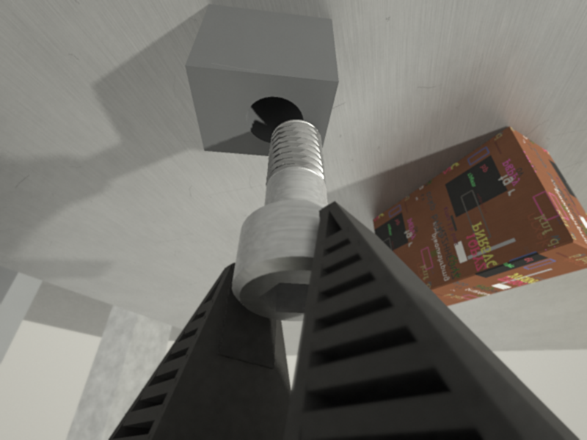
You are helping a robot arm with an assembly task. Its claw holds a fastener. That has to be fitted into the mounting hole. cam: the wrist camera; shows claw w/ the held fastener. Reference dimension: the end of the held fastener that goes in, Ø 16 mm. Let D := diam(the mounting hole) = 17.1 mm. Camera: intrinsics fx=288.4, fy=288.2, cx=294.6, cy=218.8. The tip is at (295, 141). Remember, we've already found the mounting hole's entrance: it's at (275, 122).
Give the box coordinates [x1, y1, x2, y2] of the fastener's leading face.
[272, 120, 319, 160]
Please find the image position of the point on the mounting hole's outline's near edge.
(275, 96)
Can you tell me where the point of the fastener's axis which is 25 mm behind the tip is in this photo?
(296, 198)
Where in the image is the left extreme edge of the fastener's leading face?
(272, 140)
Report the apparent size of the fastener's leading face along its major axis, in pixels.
47
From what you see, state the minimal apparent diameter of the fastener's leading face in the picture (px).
40
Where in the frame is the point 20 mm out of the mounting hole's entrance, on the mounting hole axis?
(270, 173)
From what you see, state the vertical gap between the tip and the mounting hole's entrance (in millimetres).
2.3
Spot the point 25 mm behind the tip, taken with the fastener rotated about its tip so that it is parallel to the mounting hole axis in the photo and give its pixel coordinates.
(294, 207)
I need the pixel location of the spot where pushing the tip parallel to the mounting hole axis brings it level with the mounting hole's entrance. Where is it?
(295, 136)
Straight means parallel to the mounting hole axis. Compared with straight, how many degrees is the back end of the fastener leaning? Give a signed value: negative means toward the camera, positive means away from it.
-9°
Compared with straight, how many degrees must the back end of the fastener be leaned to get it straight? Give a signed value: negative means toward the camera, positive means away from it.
+9°
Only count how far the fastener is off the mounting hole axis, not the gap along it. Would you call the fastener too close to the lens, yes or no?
No
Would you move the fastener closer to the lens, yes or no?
Yes
